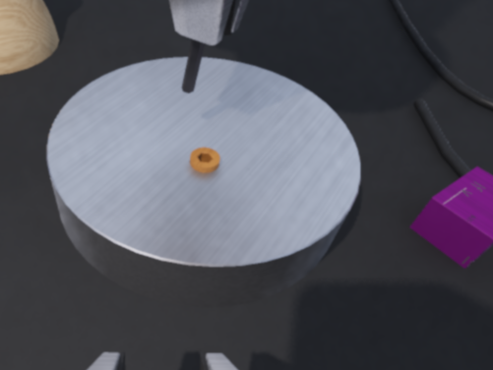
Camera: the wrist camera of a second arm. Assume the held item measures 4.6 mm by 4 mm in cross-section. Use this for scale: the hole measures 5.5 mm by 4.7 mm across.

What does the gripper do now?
Tilt the held item's top 7 degrees to the left, pivoting on its tip. Twist it 12 degrees anticlockwise, as seen from its top. Move the held item 8.7 mm to the right and 15.0 mm toward the viewer. Then push it straight in.
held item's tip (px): (187, 90)
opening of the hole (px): (205, 157)
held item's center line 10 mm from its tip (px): (193, 65)
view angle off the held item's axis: 55 degrees
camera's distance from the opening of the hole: 14.7 cm
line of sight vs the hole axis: 48 degrees
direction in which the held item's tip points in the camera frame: [-0.12, 0.64, 0.76]
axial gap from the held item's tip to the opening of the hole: 17.1 mm
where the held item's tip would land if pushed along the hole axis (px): (184, 128)
